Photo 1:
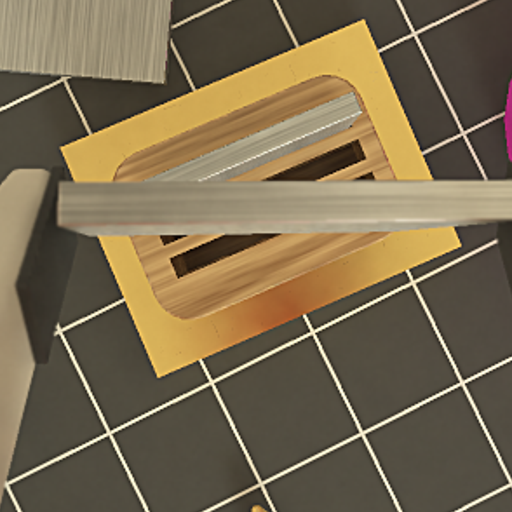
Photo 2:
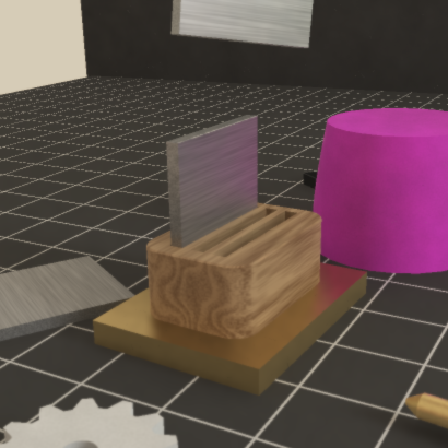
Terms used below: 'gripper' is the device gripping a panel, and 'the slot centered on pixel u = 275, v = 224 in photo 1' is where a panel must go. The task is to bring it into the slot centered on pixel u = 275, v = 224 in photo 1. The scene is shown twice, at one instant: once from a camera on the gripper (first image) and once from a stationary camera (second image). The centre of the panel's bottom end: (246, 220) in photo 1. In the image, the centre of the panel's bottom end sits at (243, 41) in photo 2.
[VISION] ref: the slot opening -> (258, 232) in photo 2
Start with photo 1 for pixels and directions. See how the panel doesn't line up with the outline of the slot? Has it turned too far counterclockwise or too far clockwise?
clockwise
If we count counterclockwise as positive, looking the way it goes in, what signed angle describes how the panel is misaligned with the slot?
-22°
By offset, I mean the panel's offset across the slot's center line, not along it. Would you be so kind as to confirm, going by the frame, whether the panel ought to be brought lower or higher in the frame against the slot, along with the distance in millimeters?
Lower, 2.9 mm
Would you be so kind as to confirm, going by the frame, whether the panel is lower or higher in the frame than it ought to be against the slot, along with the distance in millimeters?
Higher, 2.9 mm
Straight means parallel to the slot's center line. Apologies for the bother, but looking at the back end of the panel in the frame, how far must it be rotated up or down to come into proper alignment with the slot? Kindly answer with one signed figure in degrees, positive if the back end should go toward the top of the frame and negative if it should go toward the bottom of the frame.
-3°
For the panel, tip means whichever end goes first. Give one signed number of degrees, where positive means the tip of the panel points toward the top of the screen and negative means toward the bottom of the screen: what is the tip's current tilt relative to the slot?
-3
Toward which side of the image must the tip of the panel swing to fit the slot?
Right
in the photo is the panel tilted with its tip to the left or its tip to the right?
left
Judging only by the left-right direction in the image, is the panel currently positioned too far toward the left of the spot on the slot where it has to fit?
Yes
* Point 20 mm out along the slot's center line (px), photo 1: (274, 226)
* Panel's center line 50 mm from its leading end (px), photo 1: (279, 209)
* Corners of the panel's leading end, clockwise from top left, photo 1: (89, 208), (393, 205), (393, 231), (89, 236)
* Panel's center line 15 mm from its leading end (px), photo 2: (246, 1)
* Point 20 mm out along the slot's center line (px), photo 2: (258, 187)
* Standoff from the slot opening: 79.1 mm
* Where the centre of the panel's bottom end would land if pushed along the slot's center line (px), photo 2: (244, 232)
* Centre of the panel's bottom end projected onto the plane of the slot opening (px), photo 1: (258, 214)
